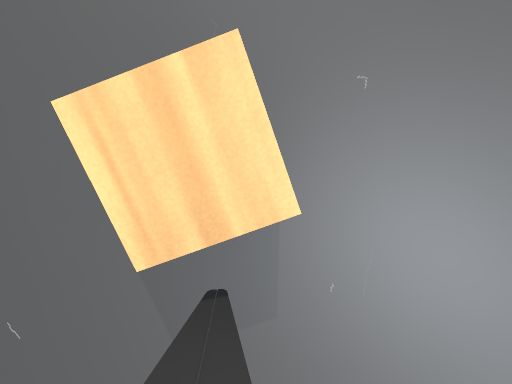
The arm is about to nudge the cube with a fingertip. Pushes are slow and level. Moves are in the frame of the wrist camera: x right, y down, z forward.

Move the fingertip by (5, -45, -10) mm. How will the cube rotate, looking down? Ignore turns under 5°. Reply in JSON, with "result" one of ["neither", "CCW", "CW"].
{"result": "CCW"}

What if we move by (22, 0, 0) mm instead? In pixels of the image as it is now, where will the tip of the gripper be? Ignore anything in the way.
(293, 294)
